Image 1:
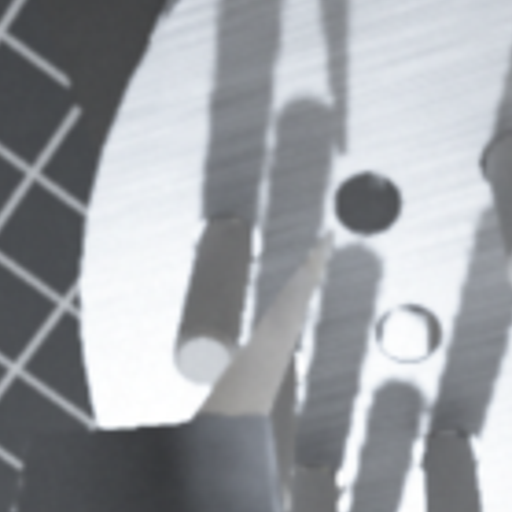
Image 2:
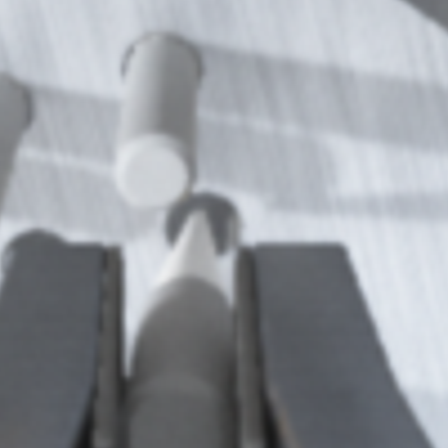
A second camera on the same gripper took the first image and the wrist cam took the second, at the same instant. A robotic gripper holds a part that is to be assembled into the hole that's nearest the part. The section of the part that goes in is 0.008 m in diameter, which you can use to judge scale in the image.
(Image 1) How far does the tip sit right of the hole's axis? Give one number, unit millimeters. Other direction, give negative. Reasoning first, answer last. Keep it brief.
Tip at (332, 233), hole at (367, 204)
Gap along the axis ≈ 8.2 mm
Pushed straight in, it lands at (332, 210)
Its miss has a component of 34.8 px left
Scale that way ≈ 7.13 px/mm
Offset = 34.8 / 7.13 = 4.9 mm
Answer: -4.9
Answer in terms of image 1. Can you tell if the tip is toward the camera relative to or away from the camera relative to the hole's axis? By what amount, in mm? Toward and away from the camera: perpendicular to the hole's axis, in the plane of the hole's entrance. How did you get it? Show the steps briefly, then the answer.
Image 1: tip at (332, 233), hole at (367, 204)
Image 2: tip at (198, 216), hole at (203, 228)
Let g be the gap along the axis, d the offset away from image 1's camera, and s the offset to the right in image 1
s ≈ -4.9 mm
In image 1 it looks 3.7 mm out along the axis: 0.37 g + 0.93 d + 0.03 s = 3.7
In image 2 it looks -1.4 mm out along the axis: 0.38 g - 0.06 d + 0.92 s = -1.4
Solving: g = 8.3 mm, d = 0.8 mm
Answer: away, 0.8 mm
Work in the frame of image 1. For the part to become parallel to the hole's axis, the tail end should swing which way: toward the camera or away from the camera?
toward
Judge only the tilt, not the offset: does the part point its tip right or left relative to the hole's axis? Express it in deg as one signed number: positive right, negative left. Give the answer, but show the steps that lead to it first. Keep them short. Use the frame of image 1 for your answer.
Tip at (332, 233)
30 mm back along its center line: (275, 335)
If it were straight, that would be at (329, 331)
The difference has a component of 53.5 px left
At about 8.39 px/mm, that's 53.5 / 8.39 = 6.4 mm
Its tail end leans asin(6.4 / 30) = 12° that way, so its tip points right
Answer: 12
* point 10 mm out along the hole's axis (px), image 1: (368, 232)
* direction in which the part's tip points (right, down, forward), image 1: [0.32, -0.43, 0.84]
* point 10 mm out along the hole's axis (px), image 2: (203, 260)
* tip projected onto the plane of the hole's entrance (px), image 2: (198, 191)
